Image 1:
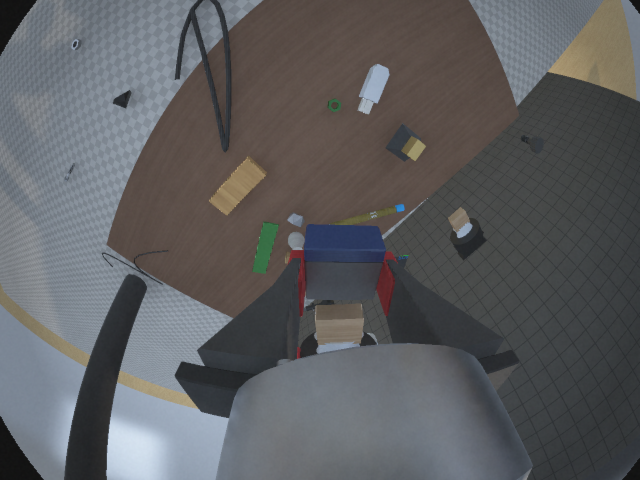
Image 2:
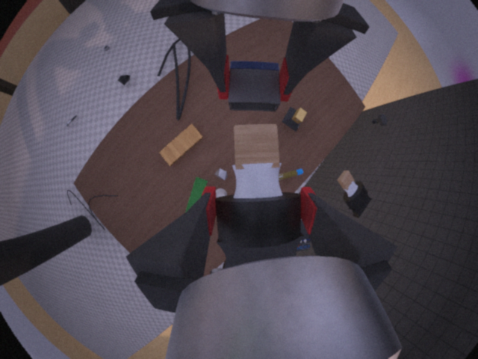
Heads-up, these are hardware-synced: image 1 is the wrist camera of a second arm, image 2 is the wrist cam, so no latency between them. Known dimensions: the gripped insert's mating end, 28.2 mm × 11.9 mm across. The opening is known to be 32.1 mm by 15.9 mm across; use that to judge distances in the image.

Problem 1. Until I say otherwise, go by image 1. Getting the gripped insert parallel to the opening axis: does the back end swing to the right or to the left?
Left

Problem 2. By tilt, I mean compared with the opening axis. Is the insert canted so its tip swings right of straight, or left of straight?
Left

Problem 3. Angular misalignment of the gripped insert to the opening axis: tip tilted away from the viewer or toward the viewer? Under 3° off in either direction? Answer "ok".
ok

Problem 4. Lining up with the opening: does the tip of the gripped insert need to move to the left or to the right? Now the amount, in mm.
1.4 mm left

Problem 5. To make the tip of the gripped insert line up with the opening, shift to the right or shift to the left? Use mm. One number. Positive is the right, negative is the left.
-1.4

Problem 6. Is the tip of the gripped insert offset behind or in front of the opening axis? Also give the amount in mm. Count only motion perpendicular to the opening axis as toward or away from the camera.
5.5 mm in front

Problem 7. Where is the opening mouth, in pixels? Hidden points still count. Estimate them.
(339, 286)

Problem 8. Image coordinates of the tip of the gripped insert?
(339, 311)

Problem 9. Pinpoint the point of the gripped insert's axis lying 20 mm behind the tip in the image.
(339, 330)

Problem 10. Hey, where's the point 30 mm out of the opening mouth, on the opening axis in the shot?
(336, 317)

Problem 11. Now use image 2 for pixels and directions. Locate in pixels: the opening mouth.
(253, 106)

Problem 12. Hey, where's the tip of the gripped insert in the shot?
(254, 126)

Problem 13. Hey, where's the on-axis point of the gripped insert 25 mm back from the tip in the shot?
(256, 163)

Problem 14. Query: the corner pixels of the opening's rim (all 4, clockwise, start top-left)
(231, 102), (277, 104), (273, 111), (232, 109)

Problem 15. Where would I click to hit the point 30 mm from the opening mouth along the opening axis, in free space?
(253, 147)

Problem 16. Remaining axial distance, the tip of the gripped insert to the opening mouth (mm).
16.4 mm

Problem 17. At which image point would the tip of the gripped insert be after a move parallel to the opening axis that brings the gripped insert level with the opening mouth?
(255, 104)

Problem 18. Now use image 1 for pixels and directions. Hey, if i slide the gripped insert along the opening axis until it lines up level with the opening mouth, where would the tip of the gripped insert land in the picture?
(341, 294)
